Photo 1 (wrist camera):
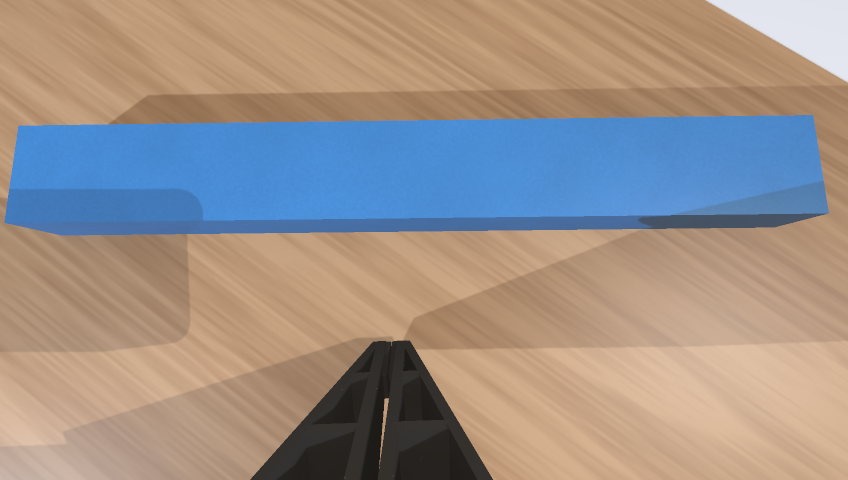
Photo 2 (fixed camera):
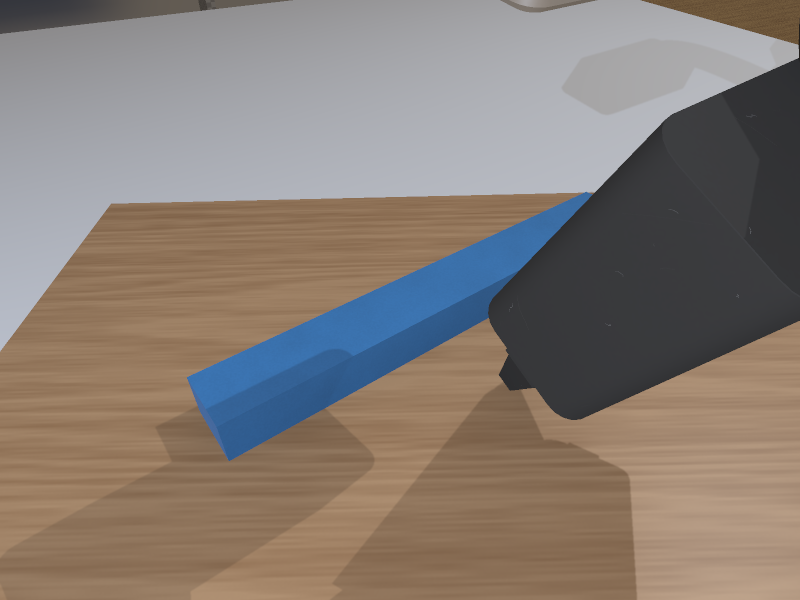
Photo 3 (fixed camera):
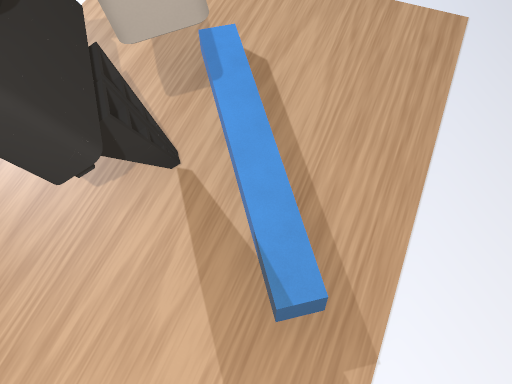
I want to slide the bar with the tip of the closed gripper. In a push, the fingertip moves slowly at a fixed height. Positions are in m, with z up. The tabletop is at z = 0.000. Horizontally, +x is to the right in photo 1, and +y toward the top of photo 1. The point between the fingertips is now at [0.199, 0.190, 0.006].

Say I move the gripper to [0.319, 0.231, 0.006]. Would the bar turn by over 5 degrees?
No
